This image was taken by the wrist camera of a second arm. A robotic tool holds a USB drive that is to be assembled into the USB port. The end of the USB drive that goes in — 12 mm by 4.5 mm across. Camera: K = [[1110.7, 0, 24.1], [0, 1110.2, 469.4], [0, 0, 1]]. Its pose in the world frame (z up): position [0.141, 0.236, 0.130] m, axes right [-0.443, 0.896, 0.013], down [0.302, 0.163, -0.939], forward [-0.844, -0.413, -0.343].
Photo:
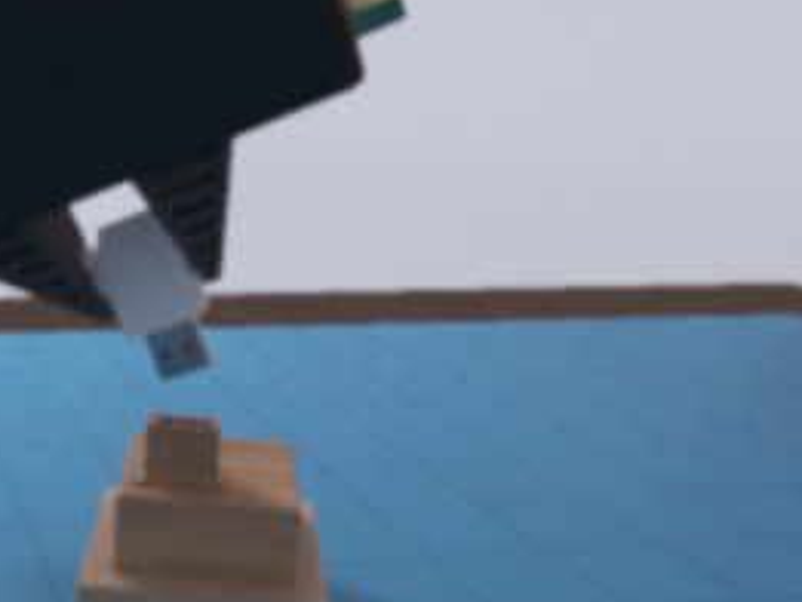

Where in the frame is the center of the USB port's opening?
(184, 421)
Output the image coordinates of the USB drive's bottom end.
(187, 372)
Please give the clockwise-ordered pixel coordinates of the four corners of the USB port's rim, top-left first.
(157, 416), (212, 419), (212, 426), (155, 422)
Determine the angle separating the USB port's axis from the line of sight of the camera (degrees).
72.7 deg
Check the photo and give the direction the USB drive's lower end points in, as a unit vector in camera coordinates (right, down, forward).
[0.38, 0.89, 0.23]
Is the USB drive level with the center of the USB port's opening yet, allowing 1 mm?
no
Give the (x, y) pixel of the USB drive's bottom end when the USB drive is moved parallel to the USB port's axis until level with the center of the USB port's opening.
(184, 419)
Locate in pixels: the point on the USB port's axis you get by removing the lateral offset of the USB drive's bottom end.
(187, 373)
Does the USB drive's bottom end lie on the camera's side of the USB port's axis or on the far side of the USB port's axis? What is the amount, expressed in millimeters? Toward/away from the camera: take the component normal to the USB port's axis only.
Can't tell exactly from this view: probably between 7.0 mm to the camera's side and 3.0 mm to the far side. A closer look or another angle would help.
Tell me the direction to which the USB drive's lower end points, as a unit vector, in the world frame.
[-0.10, 0.39, -0.91]
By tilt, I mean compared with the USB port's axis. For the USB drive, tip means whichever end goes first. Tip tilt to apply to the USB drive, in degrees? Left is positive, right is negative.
+23.9°
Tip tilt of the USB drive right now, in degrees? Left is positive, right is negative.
-23.9°
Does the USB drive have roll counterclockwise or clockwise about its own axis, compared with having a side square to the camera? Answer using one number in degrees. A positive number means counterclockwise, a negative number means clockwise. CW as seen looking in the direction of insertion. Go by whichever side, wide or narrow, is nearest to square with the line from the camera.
-14.7
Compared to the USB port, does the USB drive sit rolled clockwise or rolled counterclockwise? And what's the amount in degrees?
clockwise, 7.6 deg
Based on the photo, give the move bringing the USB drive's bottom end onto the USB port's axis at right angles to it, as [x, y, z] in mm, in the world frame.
[1.3, 0.4, 0.0]
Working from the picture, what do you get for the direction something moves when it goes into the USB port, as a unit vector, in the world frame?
[0.00, 0.00, -1.00]
